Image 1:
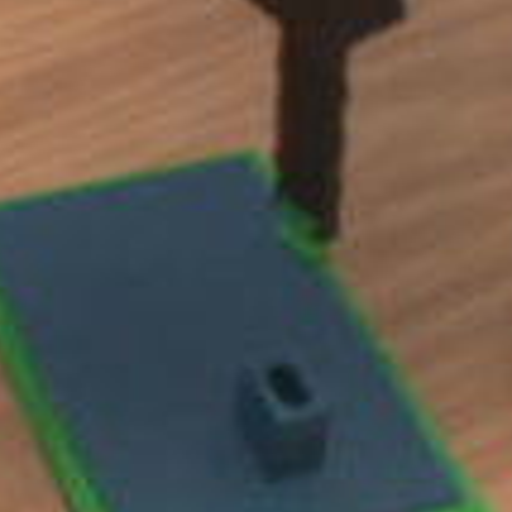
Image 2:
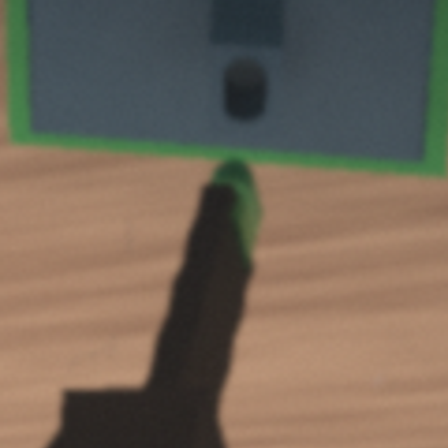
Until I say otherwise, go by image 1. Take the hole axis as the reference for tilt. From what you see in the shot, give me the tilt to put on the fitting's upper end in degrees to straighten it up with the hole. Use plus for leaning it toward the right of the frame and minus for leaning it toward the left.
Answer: 6°
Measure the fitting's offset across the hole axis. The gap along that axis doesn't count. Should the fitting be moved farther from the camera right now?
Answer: No
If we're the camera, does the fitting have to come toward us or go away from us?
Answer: toward us
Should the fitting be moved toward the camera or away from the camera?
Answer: toward the camera
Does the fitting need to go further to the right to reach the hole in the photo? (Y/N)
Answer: Y
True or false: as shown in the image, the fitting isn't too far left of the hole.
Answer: False
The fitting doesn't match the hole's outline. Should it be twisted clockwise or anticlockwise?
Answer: clockwise
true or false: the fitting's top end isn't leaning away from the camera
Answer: true
